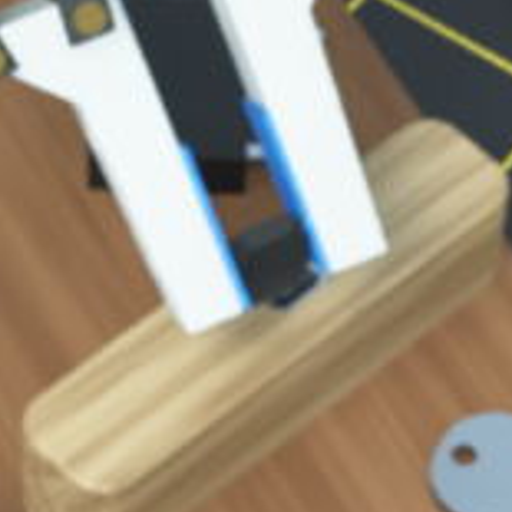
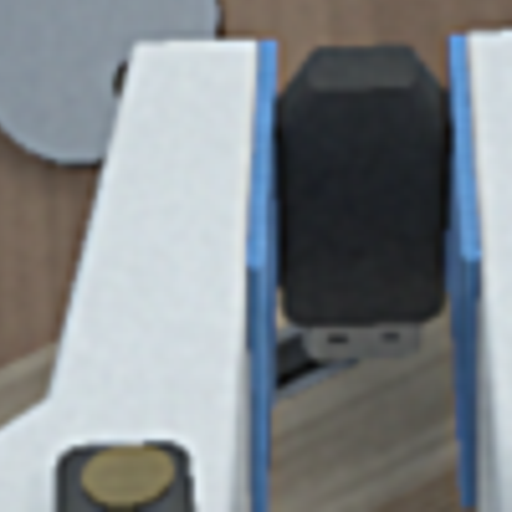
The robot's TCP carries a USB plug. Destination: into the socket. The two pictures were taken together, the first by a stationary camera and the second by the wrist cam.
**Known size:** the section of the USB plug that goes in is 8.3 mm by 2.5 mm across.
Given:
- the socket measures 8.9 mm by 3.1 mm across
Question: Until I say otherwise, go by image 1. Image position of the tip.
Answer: (268, 293)
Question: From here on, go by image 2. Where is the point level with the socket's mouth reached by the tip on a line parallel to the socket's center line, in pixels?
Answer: (366, 346)
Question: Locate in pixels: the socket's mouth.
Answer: (304, 353)
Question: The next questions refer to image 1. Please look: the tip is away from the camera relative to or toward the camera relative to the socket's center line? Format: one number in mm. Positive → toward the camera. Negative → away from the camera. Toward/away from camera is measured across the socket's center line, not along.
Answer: 2.2
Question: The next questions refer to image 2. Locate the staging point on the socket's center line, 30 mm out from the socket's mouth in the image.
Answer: (200, 283)
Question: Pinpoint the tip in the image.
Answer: (363, 344)
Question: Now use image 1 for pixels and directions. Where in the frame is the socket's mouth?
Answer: (295, 288)
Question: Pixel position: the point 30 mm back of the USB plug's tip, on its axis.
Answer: (267, 240)
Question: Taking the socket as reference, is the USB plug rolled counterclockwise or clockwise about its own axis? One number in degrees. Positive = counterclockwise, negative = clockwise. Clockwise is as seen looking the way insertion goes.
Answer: -20
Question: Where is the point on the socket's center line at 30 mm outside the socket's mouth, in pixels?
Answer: (307, 163)
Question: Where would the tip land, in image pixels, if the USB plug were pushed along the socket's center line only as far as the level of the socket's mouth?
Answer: (267, 298)
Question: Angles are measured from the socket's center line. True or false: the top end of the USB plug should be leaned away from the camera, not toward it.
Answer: True
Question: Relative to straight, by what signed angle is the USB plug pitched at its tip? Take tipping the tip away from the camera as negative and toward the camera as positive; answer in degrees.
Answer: -22°
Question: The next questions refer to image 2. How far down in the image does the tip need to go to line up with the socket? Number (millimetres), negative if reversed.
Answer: 0.4
